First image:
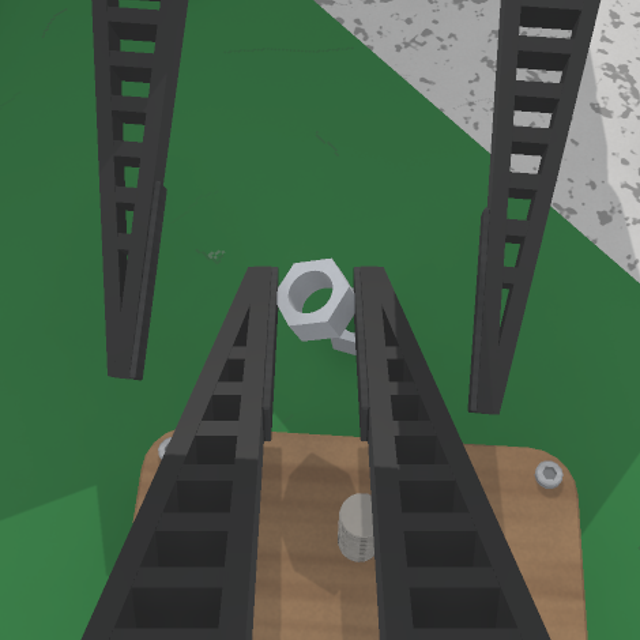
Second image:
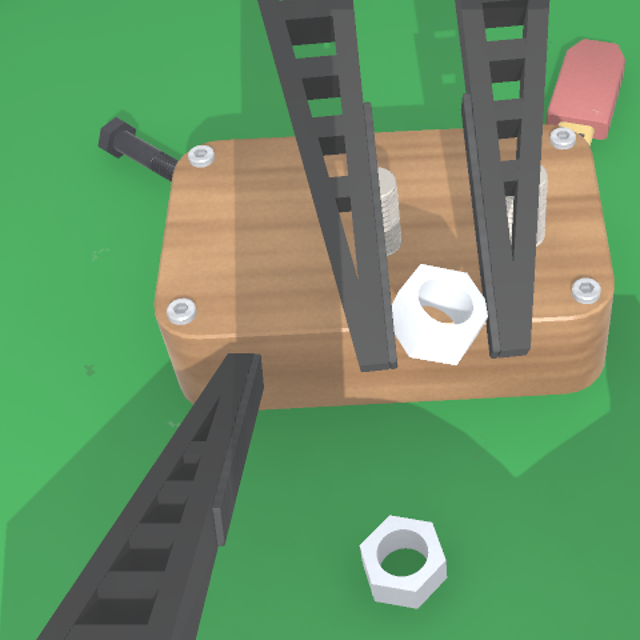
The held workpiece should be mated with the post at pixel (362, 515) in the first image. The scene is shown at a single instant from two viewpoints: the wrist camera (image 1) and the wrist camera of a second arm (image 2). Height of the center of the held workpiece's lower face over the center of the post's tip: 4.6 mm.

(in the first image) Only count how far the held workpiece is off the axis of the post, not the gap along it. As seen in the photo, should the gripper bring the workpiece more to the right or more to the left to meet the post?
It should bring it more to the right.
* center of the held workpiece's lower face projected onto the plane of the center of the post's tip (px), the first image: (323, 319)
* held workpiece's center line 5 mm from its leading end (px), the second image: (441, 308)
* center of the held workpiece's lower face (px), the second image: (431, 328)
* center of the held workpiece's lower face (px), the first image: (323, 308)
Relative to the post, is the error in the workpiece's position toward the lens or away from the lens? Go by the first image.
Away from the lens
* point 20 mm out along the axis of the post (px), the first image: (366, 476)
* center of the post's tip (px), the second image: (374, 181)
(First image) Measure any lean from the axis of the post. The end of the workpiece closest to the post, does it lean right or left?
It leans right.
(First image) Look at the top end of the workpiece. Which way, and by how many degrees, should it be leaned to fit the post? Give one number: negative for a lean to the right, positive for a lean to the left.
-21°
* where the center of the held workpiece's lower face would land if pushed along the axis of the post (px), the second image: (432, 346)
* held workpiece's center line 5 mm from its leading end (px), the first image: (313, 296)
